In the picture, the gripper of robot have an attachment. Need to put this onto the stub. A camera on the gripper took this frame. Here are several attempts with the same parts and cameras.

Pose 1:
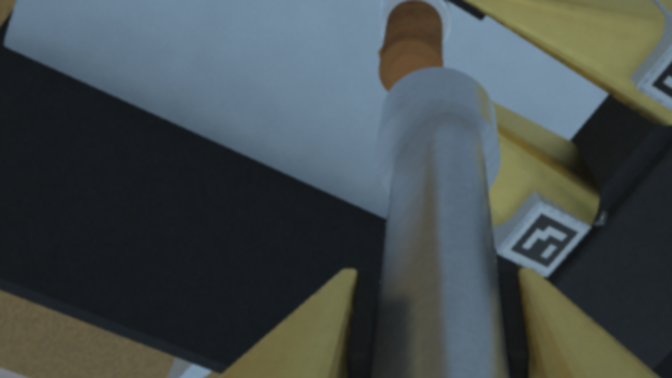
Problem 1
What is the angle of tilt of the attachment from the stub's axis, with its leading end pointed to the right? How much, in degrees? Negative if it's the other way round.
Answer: 0

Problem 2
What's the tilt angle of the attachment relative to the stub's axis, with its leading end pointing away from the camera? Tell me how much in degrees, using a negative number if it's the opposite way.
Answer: 0

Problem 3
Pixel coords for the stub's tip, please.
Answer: (410, 75)

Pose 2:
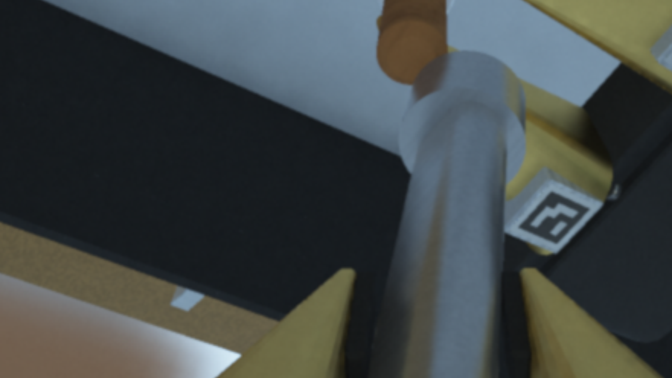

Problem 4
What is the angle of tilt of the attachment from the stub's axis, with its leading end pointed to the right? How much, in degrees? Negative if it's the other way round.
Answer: 6

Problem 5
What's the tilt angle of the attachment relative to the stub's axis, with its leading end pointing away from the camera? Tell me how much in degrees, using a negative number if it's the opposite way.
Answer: 1

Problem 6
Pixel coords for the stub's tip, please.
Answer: (411, 58)

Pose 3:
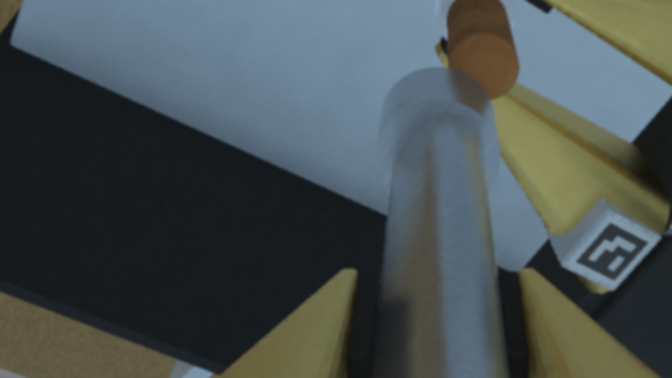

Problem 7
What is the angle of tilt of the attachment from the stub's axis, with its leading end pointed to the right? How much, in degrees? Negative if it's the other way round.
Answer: 0

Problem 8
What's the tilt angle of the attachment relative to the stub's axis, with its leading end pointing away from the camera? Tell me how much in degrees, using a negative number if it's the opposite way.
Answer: 0

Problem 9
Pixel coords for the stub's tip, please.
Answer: (484, 72)

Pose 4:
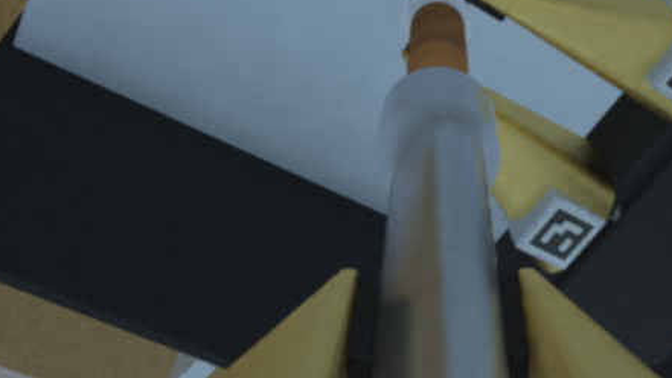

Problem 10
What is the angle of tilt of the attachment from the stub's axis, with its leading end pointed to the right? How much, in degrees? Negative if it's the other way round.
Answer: 0

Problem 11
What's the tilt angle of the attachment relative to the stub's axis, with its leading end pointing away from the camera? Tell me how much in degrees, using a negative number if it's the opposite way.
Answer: 0

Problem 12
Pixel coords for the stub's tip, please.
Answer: (437, 74)

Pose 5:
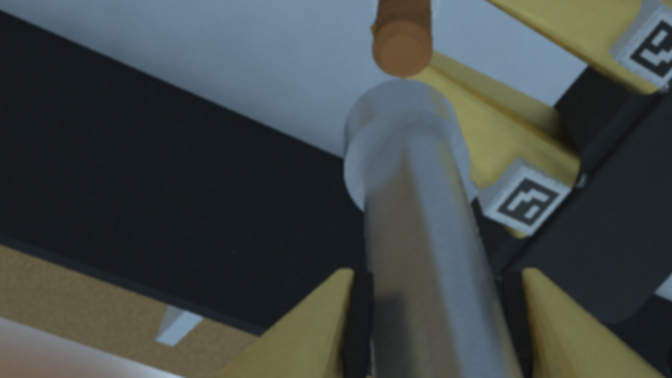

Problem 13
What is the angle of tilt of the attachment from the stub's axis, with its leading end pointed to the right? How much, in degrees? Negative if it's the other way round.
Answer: -5

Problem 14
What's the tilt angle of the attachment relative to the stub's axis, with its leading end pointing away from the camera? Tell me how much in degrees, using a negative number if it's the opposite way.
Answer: 6

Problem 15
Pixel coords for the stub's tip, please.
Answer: (402, 54)

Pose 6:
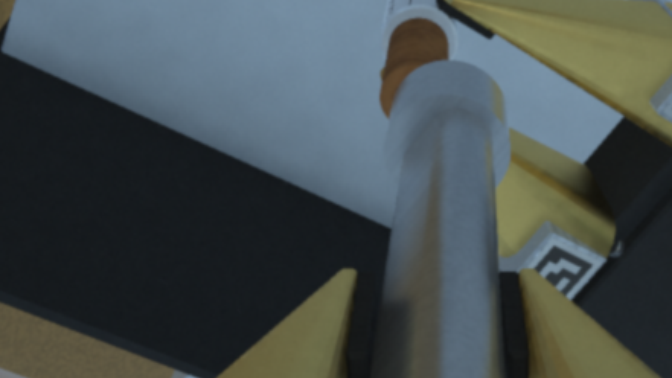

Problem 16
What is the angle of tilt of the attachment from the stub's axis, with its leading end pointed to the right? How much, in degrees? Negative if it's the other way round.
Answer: 2

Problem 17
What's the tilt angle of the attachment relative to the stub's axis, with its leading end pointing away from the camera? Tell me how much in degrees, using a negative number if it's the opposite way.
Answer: -2

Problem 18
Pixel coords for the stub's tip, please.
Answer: (414, 102)

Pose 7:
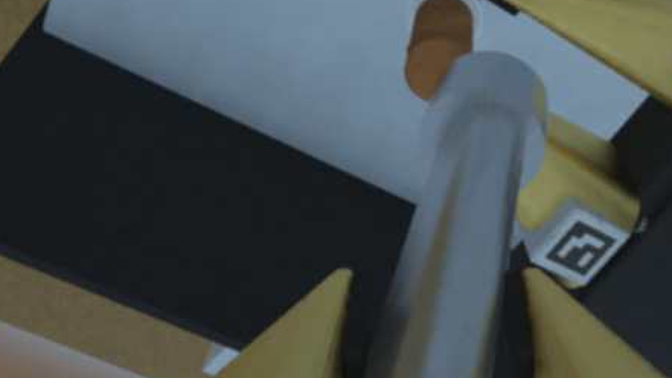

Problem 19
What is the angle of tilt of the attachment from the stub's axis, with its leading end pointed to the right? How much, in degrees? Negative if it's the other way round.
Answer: 7

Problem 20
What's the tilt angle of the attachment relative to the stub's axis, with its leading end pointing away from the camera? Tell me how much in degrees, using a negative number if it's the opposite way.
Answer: -3

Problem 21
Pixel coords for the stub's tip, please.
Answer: (437, 76)

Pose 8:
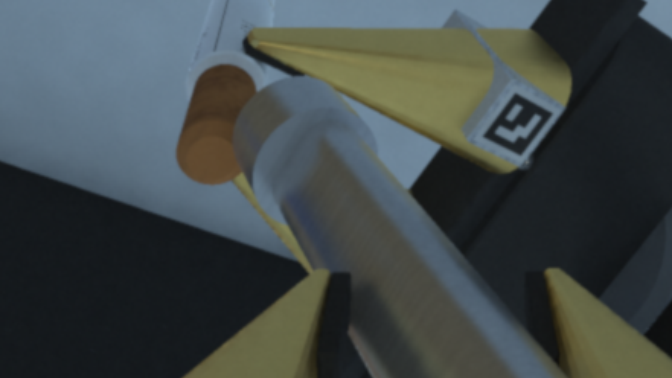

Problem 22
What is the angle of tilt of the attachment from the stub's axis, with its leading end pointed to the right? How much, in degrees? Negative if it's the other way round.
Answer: -17

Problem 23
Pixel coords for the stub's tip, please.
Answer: (211, 158)
